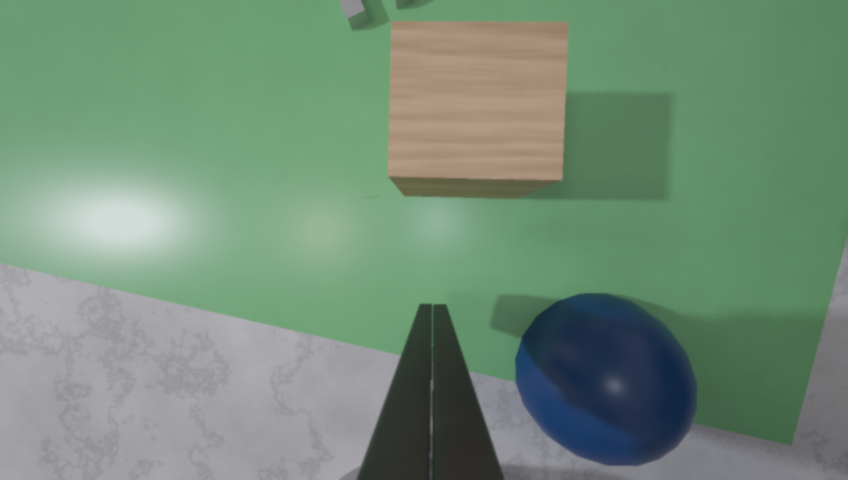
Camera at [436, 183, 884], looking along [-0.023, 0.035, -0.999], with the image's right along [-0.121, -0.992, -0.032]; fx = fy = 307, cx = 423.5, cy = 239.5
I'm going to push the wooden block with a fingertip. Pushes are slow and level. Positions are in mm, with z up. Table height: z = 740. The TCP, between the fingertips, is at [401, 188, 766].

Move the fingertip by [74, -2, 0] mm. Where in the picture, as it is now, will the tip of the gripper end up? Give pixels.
[415, 130]

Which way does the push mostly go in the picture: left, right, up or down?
up

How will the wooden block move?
It slides, and turns clockwise by about 35° (seen from above).
